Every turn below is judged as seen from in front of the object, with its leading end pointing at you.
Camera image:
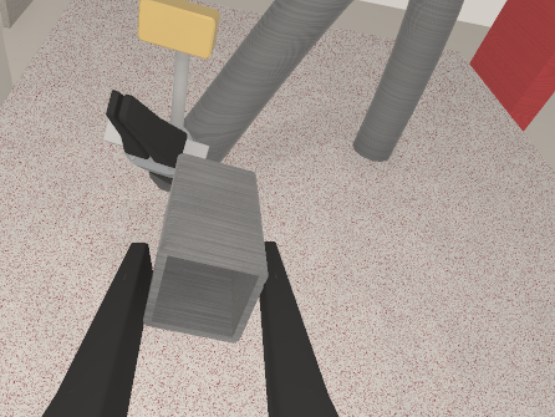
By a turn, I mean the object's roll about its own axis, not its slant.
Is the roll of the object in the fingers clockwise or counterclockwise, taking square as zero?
Counterclockwise
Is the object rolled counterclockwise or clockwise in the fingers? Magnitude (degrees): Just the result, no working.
17° counterclockwise
